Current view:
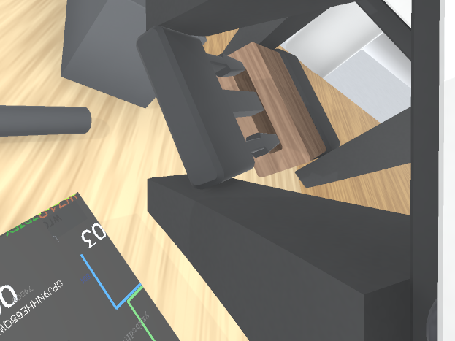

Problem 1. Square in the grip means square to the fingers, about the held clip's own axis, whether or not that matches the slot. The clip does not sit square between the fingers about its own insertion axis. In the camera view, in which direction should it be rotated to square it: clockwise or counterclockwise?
Clockwise
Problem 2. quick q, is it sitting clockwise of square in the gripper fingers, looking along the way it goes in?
no
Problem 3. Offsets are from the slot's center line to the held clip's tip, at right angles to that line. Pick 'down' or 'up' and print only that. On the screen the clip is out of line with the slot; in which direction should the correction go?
down
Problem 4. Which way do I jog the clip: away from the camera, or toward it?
away
